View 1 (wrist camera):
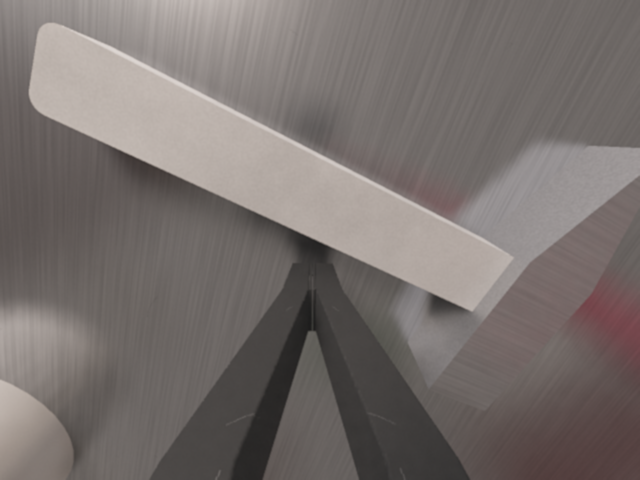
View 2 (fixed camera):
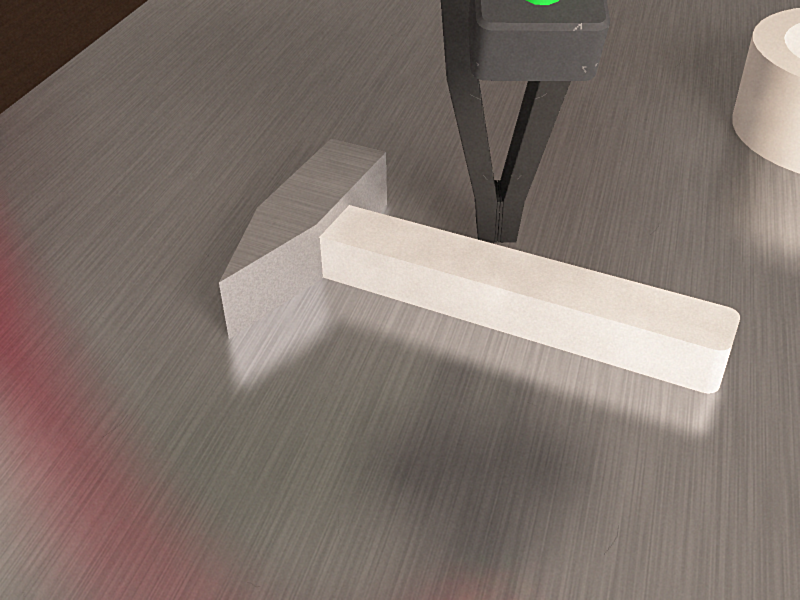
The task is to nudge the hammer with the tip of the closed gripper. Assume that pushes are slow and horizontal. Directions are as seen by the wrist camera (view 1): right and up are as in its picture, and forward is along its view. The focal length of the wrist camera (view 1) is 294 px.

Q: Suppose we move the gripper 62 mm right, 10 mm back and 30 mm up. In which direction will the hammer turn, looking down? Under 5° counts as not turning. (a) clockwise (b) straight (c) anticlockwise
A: a

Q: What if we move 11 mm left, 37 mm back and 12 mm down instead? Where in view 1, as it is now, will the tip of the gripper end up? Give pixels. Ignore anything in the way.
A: (270, 340)

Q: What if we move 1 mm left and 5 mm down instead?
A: (311, 293)

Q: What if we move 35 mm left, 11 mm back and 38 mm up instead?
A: (218, 185)

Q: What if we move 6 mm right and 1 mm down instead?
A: (326, 285)
